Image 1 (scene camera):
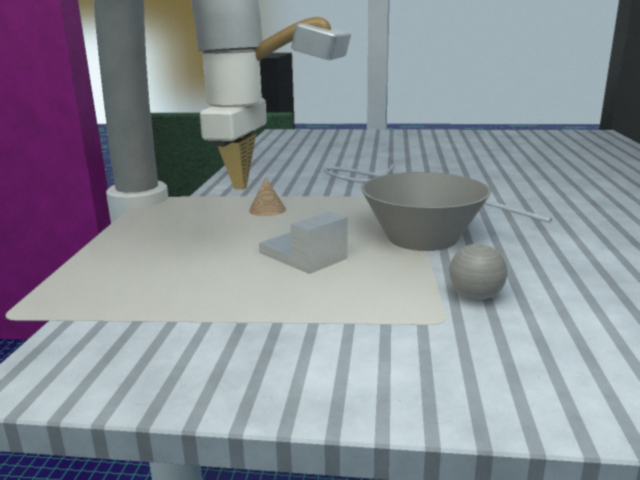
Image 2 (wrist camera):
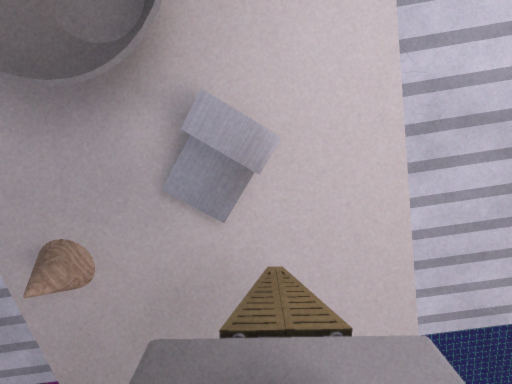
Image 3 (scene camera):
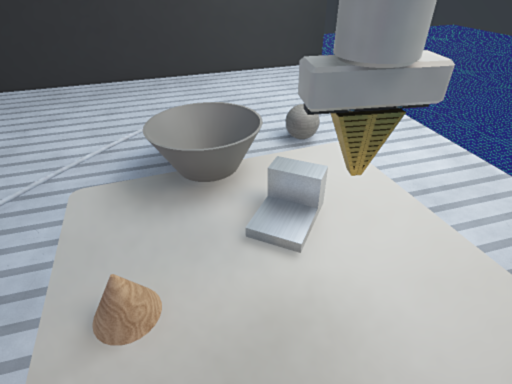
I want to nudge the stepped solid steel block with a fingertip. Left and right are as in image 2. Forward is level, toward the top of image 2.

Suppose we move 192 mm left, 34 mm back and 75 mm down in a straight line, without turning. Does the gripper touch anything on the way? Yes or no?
Yes
